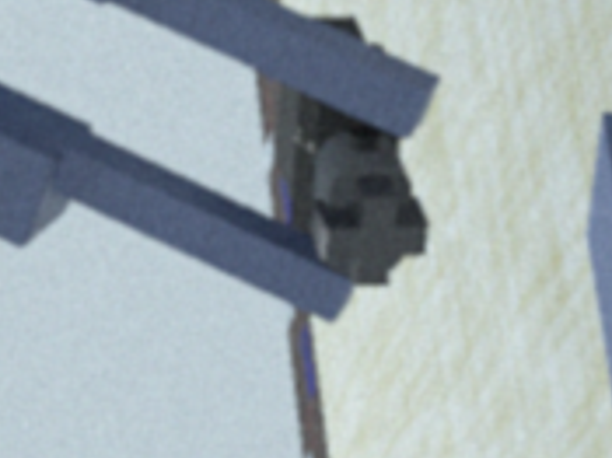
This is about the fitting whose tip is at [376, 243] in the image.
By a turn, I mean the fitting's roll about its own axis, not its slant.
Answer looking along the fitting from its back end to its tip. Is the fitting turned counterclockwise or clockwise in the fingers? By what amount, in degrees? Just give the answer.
16° clockwise
